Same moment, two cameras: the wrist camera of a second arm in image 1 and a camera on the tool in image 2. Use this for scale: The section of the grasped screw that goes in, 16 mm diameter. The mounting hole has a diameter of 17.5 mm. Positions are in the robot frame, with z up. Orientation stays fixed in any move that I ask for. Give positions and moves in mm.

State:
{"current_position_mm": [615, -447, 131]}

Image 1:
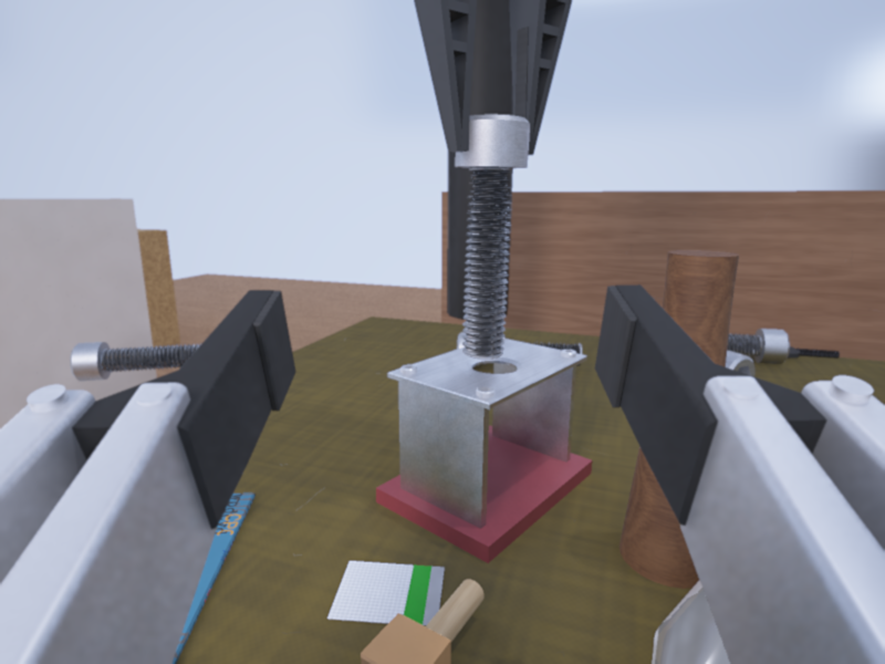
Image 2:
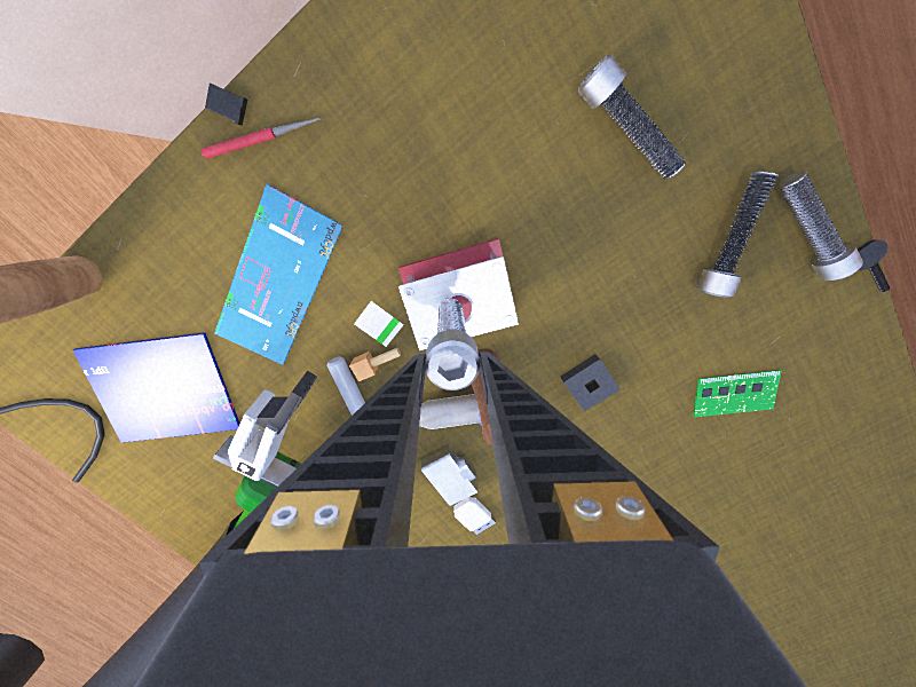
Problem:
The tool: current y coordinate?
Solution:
-447

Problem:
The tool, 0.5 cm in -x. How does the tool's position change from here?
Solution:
[-5, 0, 0]
